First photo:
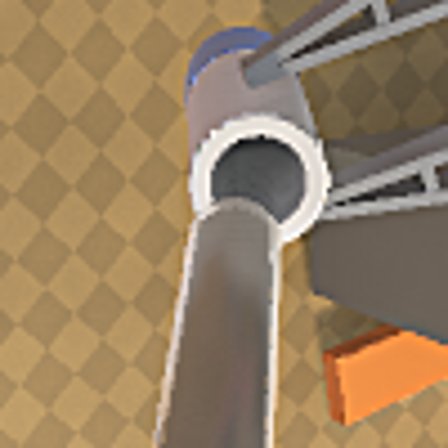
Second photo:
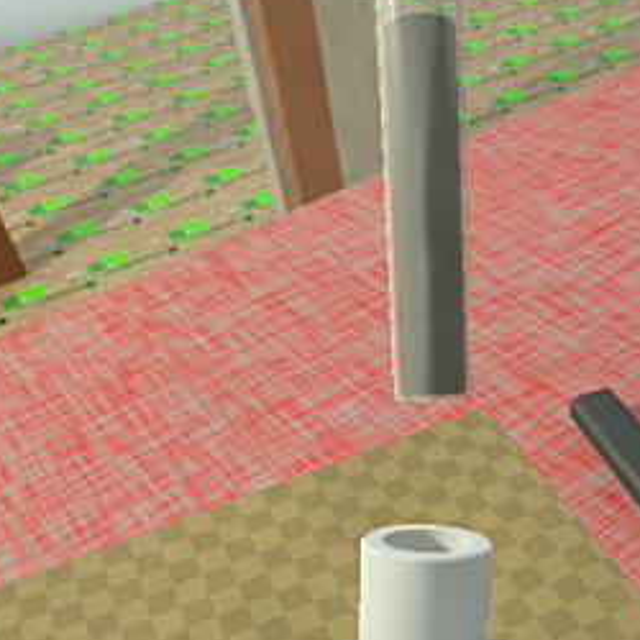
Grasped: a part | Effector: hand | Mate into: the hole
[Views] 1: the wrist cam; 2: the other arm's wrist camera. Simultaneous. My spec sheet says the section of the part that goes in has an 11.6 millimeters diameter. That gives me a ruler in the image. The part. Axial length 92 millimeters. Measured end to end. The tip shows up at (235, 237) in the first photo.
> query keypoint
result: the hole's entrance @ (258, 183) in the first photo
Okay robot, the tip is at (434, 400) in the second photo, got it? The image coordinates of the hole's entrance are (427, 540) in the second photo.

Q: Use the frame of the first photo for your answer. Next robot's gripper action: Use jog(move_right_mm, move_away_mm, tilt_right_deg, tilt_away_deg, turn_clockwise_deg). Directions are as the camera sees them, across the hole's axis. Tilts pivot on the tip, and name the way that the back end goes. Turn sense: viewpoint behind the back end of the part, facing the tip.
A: jog(4.0, -0.4, 5, -5, 0)
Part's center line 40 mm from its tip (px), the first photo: (217, 402)
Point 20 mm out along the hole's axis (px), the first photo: (266, 229)
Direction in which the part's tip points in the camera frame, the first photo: [0.08, -0.51, 0.86]
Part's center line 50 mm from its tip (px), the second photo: (420, 34)
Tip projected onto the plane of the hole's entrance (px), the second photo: (429, 533)
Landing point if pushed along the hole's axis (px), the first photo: (230, 190)
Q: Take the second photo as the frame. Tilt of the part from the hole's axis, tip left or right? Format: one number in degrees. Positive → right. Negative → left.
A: 4
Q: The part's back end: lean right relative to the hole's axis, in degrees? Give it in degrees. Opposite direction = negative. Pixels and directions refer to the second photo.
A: -4
